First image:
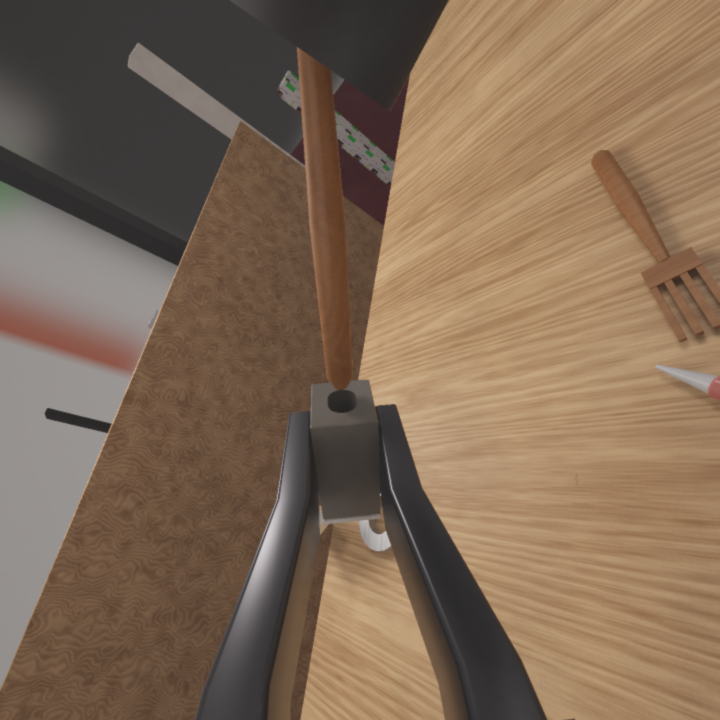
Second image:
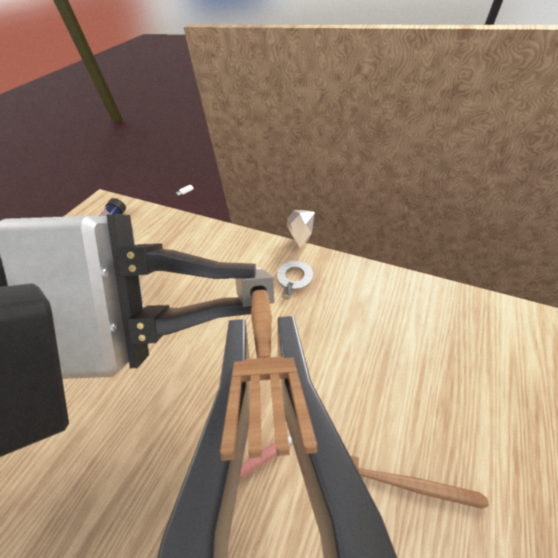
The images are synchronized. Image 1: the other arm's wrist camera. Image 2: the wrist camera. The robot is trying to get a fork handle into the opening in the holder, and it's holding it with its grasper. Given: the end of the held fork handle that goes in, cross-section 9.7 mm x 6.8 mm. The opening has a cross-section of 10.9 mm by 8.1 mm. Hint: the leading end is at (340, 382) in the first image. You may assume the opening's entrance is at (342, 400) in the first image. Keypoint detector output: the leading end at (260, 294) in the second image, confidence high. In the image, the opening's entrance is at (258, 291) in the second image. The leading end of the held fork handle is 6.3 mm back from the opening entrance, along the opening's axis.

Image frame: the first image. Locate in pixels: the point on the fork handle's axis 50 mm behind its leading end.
(323, 182)
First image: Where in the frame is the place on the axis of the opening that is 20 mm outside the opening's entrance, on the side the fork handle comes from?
(336, 336)
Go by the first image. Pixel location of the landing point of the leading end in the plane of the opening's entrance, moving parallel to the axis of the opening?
(341, 401)
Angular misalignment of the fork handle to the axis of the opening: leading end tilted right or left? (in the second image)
right
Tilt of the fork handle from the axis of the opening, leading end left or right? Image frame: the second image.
right
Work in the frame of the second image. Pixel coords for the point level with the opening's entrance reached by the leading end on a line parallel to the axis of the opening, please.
(258, 291)
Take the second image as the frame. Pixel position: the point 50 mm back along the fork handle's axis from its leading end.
(261, 321)
